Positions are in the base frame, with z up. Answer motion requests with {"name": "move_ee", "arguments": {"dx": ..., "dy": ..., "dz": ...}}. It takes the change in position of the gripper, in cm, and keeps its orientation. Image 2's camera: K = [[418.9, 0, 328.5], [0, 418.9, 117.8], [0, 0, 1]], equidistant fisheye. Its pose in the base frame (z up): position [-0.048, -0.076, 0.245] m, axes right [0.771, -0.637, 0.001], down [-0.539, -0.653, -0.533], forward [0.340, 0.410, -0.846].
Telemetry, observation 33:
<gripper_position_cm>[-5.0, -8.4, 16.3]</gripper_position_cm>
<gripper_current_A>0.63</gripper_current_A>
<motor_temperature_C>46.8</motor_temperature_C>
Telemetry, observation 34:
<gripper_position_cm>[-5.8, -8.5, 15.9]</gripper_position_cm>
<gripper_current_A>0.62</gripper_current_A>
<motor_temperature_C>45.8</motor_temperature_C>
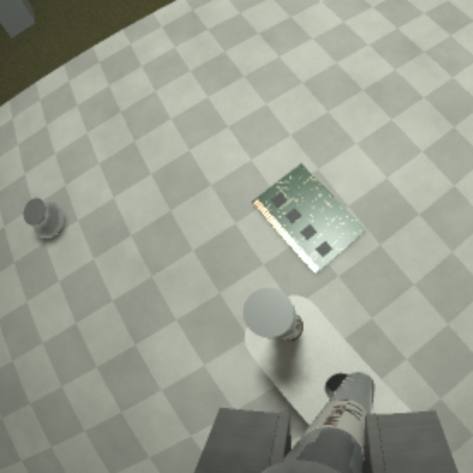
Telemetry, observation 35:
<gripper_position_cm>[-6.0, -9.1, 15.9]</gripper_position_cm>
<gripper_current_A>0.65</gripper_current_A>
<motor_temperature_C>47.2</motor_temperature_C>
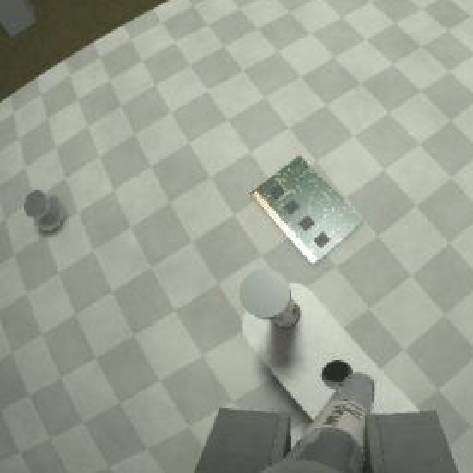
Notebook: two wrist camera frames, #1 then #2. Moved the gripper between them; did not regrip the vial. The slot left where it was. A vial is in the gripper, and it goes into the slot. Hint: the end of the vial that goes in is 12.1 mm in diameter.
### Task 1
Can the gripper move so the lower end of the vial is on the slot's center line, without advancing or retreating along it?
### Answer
{"name": "move_ee", "arguments": {"dx": -0.3, "dy": 0.7, "dz": 0.0}}
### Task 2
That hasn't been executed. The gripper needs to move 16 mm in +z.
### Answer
{"name": "move_ee", "arguments": {"dx": 0.0, "dy": 0.0, "dz": 1.6}}
